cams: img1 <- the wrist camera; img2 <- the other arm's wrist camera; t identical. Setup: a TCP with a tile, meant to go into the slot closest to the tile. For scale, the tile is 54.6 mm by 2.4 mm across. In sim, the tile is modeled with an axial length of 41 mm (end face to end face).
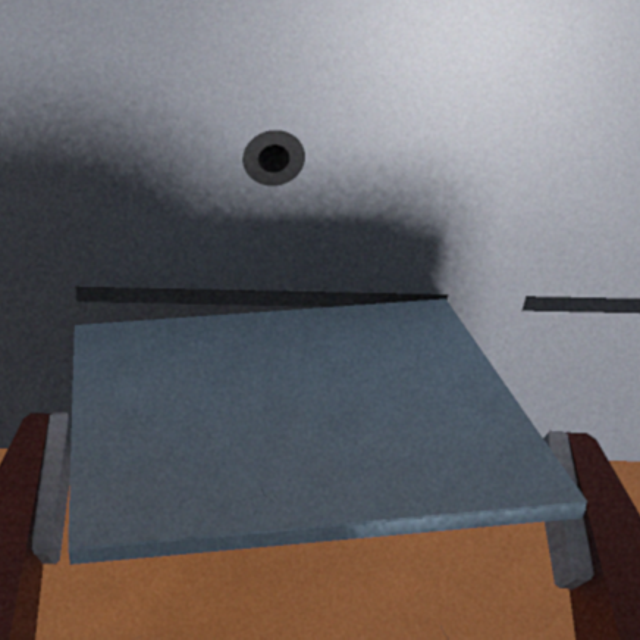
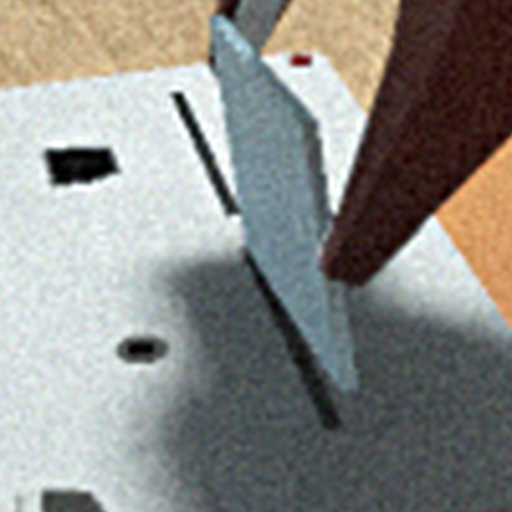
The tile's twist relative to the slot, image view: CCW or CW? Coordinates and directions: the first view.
CCW
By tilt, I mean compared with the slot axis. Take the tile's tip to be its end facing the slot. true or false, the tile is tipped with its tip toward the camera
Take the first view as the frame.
false
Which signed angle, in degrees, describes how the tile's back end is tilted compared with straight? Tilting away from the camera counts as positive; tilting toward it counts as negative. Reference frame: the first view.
-4°
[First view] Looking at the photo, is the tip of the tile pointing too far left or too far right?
It's pointing too far left.
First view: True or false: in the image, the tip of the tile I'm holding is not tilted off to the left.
False
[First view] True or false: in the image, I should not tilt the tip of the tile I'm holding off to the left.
True
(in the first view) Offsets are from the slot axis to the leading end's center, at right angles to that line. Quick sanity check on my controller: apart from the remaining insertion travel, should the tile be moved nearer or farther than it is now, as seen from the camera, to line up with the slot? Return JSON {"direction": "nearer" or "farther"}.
{"direction": "nearer"}
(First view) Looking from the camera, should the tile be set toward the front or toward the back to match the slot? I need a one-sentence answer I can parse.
It should be set toward the front.
